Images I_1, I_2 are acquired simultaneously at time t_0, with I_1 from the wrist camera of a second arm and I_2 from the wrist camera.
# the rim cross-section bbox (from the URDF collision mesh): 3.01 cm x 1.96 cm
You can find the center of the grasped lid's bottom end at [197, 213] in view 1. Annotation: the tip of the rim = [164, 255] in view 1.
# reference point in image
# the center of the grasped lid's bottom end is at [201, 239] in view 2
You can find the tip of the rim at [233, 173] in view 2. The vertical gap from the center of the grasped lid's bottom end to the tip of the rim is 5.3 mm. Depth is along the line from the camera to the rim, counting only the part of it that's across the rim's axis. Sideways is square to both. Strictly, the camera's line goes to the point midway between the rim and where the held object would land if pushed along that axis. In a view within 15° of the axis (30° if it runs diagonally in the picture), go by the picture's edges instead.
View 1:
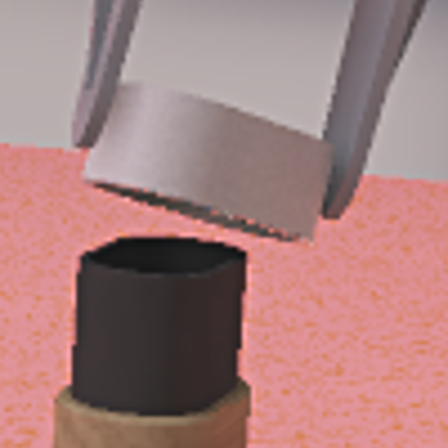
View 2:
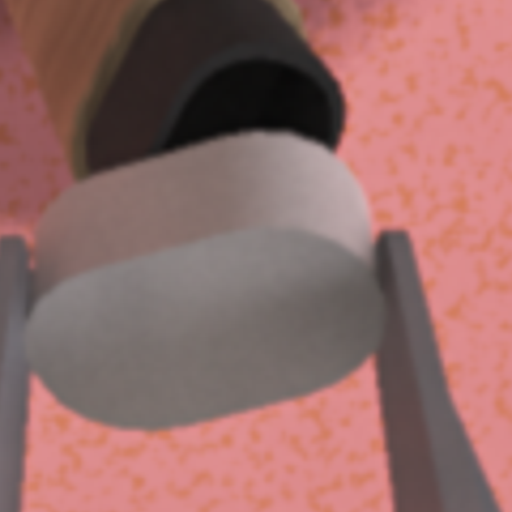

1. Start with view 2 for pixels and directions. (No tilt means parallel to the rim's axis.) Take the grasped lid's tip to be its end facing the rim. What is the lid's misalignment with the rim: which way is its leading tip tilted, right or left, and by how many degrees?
Right, 17 degrees
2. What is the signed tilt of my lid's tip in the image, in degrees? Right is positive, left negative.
17°
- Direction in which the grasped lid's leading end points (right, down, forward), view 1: [-0.25, 0.97, -0.06]
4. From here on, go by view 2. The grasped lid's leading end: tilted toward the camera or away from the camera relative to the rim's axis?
Toward
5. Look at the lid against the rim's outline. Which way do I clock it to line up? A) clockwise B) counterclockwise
B
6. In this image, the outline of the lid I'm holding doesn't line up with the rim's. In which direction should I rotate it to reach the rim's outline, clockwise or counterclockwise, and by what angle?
Counterclockwise, 41°.
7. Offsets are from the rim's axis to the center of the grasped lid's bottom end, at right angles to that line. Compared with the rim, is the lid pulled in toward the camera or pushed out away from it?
Pushed out
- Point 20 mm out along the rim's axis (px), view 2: [291, 268]
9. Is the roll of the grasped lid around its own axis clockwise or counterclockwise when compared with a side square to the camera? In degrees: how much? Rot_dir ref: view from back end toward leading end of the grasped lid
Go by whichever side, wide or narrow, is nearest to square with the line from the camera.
18 degrees counterclockwise
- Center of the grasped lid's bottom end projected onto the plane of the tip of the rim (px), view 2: [188, 215]
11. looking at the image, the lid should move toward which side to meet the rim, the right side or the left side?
the right side
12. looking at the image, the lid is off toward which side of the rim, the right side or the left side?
the left side
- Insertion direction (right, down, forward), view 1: [-0.08, 0.98, 0.20]
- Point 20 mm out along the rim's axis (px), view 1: [175, 111]
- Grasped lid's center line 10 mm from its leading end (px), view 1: [215, 144]
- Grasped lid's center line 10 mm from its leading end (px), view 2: [203, 307]
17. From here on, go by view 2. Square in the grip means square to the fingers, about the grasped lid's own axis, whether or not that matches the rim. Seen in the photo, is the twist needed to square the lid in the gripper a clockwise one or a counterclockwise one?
It's a clockwise twist.
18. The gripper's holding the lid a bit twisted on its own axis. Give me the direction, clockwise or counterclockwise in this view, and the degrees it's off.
Counterclockwise, 20°
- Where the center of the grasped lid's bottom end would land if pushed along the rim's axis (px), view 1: [194, 250]
